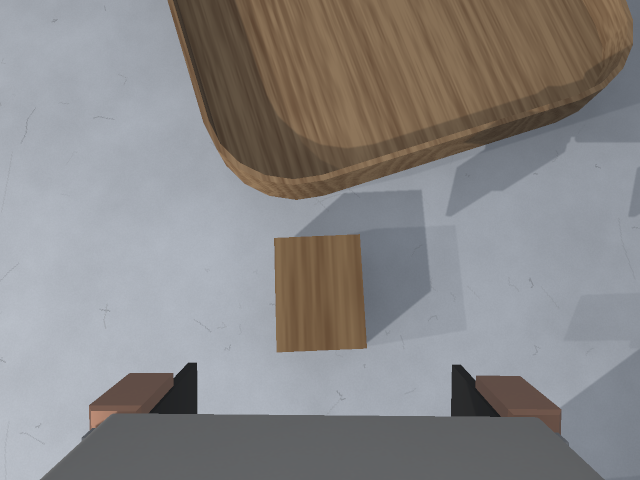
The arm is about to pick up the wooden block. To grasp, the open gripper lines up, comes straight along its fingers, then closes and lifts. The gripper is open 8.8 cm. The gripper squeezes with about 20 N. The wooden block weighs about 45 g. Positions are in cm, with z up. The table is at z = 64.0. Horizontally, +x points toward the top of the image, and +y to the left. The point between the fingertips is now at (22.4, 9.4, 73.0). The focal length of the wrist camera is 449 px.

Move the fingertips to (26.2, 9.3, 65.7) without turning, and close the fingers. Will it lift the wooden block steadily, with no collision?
Yes

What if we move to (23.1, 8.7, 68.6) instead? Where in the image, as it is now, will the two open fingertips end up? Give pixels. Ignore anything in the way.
(242, 361) and (439, 363)

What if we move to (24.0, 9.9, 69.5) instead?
(211, 341) and (414, 343)

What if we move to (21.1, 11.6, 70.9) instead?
(154, 418) and (381, 420)

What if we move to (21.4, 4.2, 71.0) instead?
(344, 409) and (573, 411)

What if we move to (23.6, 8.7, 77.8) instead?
(173, 360) and (527, 363)
